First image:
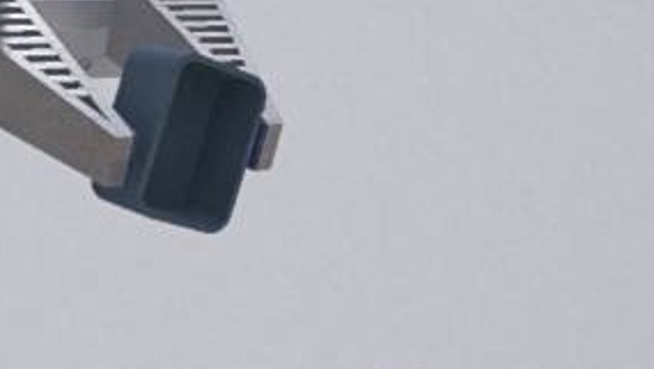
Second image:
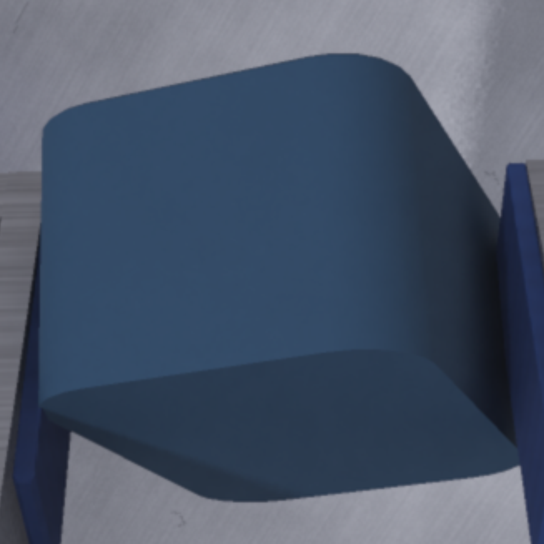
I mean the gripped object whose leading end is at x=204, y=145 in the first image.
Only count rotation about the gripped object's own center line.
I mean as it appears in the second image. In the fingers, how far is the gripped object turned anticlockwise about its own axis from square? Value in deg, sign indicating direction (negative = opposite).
+19
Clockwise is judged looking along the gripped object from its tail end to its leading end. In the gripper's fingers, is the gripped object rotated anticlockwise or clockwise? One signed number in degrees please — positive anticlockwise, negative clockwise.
+19
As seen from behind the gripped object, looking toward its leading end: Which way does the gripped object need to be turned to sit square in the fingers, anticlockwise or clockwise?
Clockwise
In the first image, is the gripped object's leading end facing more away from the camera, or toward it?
Toward
